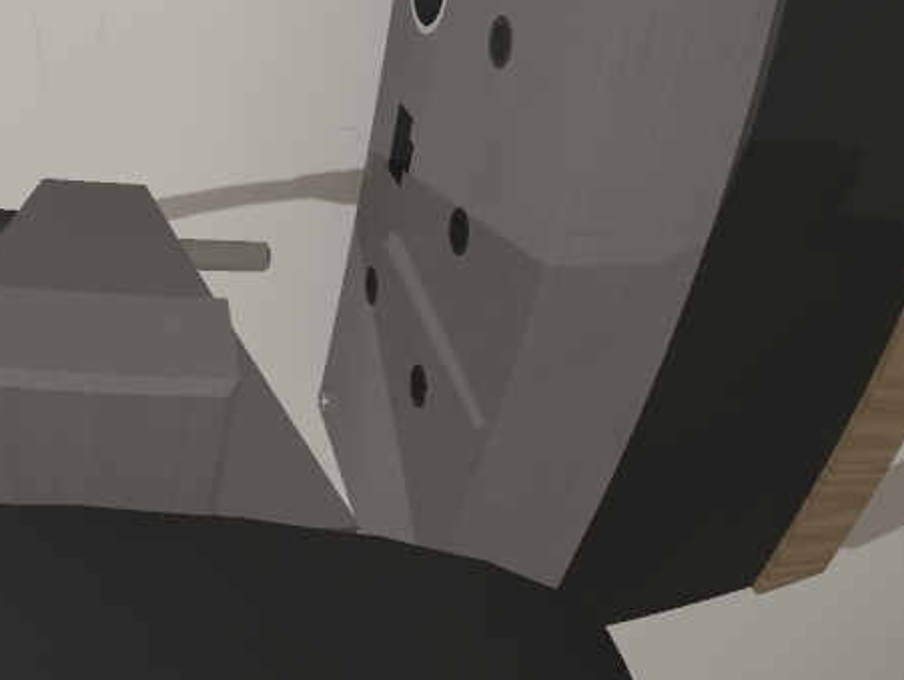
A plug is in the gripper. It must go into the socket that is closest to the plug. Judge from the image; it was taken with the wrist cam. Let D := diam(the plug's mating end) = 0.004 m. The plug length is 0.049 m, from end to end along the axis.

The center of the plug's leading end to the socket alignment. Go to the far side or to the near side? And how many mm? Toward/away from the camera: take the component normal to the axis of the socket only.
Near side, 3.0 mm
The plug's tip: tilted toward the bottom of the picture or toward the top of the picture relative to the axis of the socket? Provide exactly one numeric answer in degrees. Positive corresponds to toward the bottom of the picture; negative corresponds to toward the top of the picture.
1
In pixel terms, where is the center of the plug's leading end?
[268, 257]
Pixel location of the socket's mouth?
[458, 231]
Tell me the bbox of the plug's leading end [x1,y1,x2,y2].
[266, 246, 270, 267]
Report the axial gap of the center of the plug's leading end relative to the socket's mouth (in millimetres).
25.4 mm
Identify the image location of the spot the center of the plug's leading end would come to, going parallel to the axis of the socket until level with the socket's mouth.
[450, 255]
